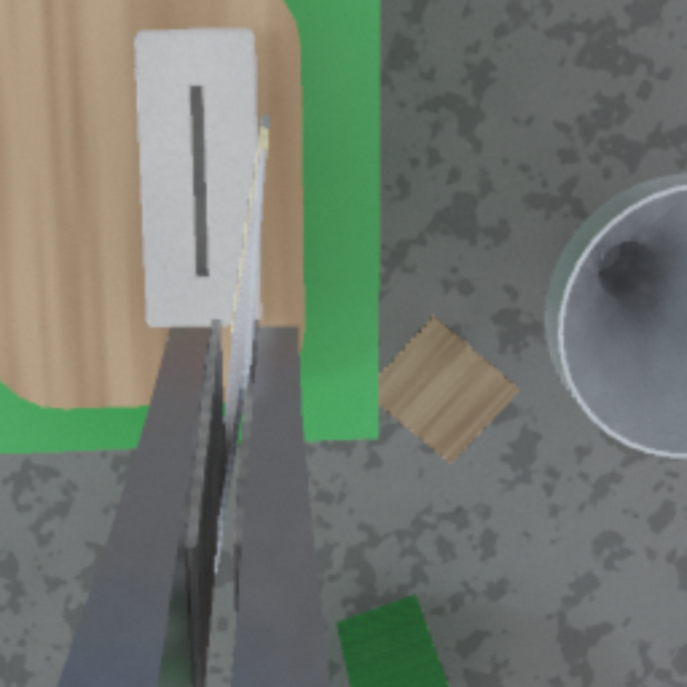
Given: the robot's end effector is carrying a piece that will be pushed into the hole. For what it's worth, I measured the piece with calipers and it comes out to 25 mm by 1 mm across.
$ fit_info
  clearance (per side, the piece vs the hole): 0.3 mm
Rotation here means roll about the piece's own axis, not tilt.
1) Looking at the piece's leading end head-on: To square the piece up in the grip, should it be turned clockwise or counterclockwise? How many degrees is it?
9 degrees clockwise
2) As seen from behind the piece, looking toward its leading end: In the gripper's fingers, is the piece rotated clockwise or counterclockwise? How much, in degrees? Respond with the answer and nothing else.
9 degrees clockwise
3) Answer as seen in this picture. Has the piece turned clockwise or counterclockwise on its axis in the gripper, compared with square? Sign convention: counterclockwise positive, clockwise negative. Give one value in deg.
-9
